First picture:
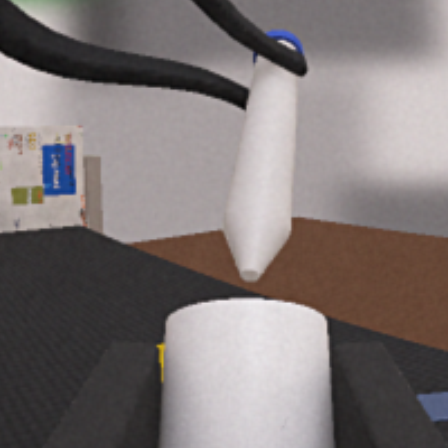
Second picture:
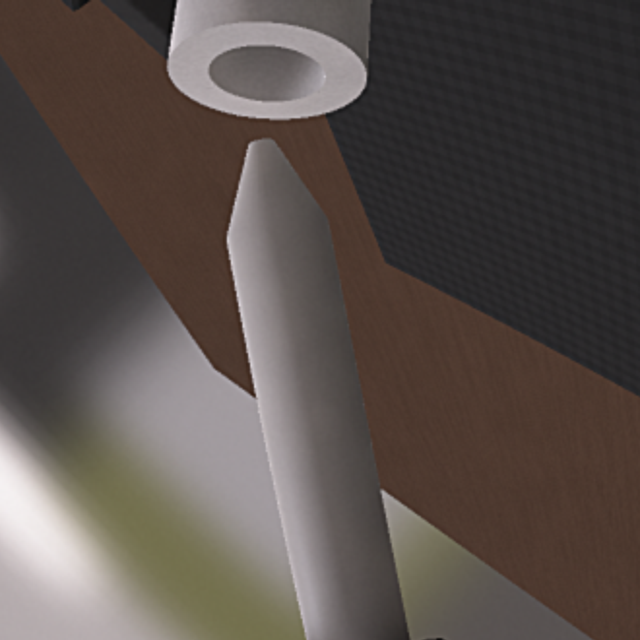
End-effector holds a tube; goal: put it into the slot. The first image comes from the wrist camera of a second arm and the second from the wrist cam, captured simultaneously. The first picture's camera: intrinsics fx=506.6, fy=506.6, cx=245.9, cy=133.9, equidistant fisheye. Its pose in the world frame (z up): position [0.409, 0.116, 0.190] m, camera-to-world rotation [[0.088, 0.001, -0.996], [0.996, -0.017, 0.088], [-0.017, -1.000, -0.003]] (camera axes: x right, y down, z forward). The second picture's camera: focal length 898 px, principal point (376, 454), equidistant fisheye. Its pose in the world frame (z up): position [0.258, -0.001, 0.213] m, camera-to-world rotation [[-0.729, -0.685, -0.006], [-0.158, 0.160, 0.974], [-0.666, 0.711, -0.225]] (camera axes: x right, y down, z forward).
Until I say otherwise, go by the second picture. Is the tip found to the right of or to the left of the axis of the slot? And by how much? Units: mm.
right, 0.2 mm
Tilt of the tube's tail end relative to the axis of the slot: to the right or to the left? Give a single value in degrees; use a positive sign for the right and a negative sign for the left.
15
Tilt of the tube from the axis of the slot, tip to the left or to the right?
left
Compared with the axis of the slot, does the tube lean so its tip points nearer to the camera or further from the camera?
nearer
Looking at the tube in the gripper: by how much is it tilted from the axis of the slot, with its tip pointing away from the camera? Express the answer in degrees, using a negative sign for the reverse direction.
-7
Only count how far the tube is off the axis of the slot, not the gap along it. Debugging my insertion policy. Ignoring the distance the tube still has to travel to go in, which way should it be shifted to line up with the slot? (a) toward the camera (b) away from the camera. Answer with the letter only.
a
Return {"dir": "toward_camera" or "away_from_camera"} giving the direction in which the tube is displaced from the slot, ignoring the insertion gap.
{"dir": "away_from_camera"}
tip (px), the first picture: (249, 275)
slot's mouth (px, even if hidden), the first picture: (246, 328)
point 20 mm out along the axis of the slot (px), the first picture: (246, 243)
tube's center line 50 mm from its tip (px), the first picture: (267, 142)
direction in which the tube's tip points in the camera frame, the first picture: [-0.11, 0.56, -0.82]
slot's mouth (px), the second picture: (266, 75)
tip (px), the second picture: (261, 143)
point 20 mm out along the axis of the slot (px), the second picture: (256, 185)
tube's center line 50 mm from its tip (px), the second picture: (320, 452)
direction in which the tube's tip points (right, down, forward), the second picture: [-0.19, -0.98, -0.07]
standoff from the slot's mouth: 12.2 mm
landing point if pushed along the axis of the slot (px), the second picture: (267, 77)
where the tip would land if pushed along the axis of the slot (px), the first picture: (250, 328)
